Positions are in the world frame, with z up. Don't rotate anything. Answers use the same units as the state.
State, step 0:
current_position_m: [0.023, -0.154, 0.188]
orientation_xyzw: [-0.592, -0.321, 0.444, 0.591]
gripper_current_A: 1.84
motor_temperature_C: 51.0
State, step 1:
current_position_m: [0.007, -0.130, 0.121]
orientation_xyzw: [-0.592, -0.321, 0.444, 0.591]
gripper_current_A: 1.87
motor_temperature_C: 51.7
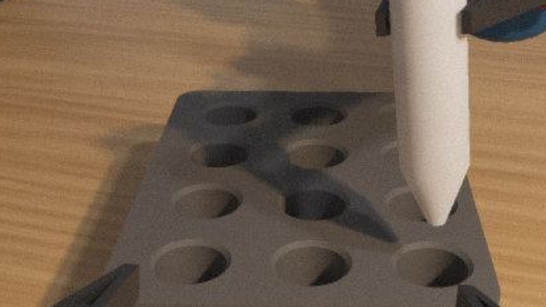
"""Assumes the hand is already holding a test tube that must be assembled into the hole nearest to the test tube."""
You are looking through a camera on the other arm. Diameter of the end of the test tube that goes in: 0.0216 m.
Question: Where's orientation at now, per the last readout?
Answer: [-0.592, -0.321, 0.444, 0.591]
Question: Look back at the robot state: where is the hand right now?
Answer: [0.007, -0.130, 0.121]
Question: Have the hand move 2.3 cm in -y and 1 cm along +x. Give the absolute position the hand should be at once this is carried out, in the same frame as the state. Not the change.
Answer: [0.017, -0.153, 0.121]
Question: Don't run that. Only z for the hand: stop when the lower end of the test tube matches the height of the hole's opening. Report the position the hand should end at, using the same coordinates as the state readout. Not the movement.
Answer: [0.007, -0.130, 0.105]
